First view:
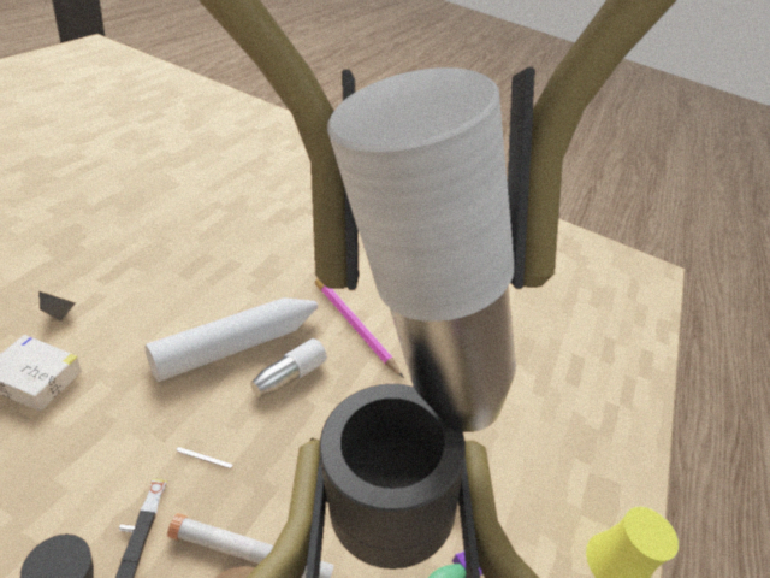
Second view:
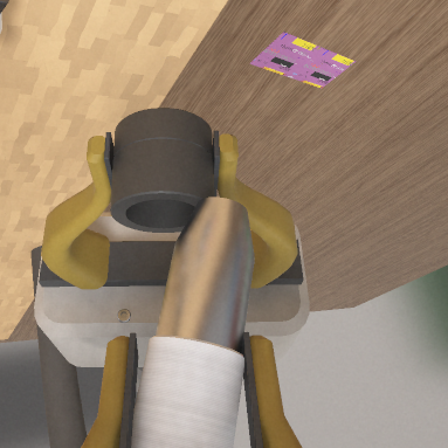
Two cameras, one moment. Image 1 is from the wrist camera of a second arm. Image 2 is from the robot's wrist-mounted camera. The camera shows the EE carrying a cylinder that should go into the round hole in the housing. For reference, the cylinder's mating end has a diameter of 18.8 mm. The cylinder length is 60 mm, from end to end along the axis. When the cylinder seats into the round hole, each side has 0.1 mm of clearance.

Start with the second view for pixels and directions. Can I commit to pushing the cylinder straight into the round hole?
Not yet. Tilt the cylinder's tail end 12° right, pivoting on its leading end. Move the cylinder 0.0148 m left and 0.0066 m farther from the camera. Then slide it straight in.
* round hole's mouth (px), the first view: (392, 440)
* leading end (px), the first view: (469, 404)
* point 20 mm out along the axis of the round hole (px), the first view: (391, 368)
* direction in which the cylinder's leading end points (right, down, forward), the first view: [0.22, 0.73, 0.65]
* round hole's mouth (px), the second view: (162, 214)
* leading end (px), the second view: (222, 208)
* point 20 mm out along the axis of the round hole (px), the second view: (162, 292)
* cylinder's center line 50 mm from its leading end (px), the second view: (181, 434)
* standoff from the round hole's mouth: 0.0014 m
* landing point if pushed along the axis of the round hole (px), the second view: (222, 203)
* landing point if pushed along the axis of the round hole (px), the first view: (468, 408)
